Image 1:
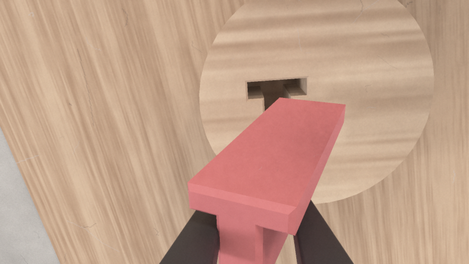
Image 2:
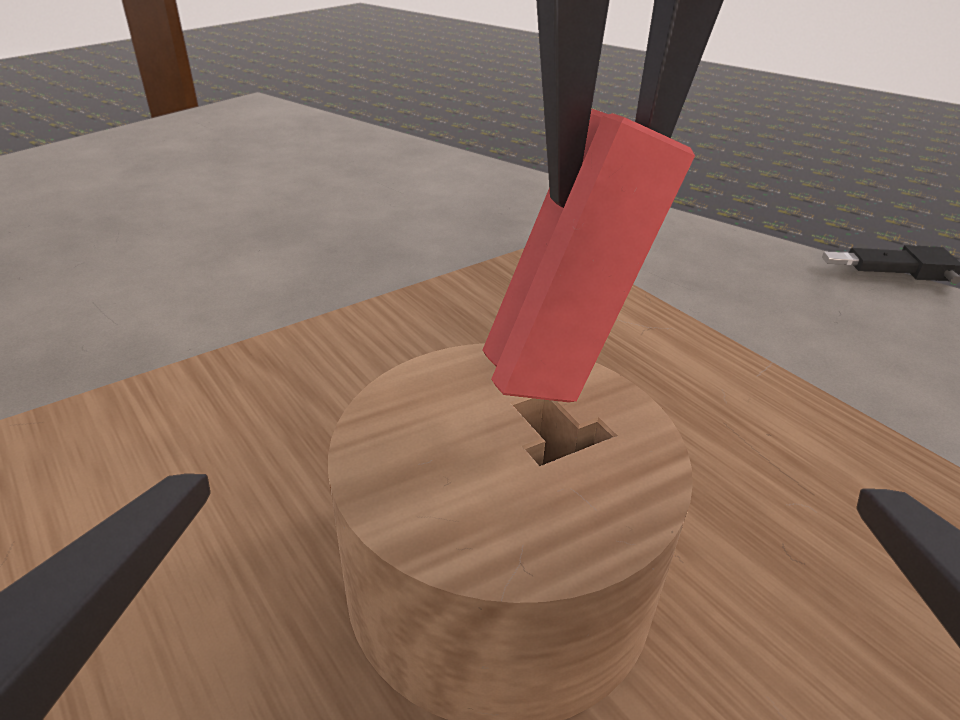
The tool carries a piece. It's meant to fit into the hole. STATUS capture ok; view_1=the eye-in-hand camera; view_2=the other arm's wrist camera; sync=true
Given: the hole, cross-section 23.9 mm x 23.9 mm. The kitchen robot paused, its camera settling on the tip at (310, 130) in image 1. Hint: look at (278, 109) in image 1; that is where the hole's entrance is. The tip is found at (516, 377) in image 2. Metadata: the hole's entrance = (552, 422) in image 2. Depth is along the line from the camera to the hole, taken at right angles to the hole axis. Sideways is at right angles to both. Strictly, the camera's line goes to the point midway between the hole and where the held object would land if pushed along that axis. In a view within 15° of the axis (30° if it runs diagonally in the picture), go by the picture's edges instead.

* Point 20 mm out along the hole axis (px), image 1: (284, 123)
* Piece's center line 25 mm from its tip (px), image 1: (291, 158)
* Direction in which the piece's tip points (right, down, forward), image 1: [0.41, -0.36, 0.84]
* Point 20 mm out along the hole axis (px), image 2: (559, 364)
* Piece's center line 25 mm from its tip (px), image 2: (554, 291)
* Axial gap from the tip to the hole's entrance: 15.8 mm
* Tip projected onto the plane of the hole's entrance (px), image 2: (513, 423)
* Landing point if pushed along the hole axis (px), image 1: (302, 118)

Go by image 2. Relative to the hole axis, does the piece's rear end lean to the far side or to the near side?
Far side

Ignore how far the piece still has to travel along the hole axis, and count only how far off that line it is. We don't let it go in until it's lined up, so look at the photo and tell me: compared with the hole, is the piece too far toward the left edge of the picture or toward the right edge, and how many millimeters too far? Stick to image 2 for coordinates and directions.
Toward the left edge, 10.6 mm

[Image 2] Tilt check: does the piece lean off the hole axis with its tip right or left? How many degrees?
Left, 17°

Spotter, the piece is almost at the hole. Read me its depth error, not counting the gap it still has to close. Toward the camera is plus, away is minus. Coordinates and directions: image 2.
+2.3 mm

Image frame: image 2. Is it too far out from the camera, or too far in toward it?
Too far in toward the camera, 2.3 mm.

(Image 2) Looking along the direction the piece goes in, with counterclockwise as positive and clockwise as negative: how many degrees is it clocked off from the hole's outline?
-4°

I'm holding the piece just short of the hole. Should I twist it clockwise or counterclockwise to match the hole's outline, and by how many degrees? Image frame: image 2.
Counterclockwise, 4 degrees.

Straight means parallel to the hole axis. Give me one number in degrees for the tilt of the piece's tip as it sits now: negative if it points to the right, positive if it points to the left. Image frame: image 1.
-23°

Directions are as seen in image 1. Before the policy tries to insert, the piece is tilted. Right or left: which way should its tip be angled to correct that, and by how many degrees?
Left, 23 degrees
